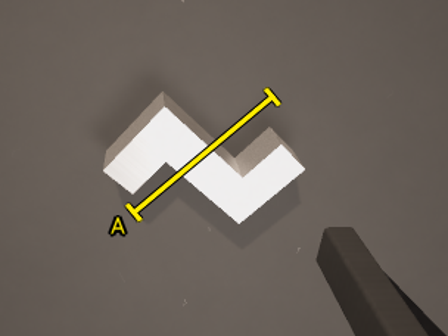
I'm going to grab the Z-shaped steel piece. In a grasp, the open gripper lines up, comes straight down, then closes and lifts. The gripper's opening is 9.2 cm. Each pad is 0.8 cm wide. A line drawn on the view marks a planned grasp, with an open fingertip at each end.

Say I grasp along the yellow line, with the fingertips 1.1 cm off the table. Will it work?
Yes.
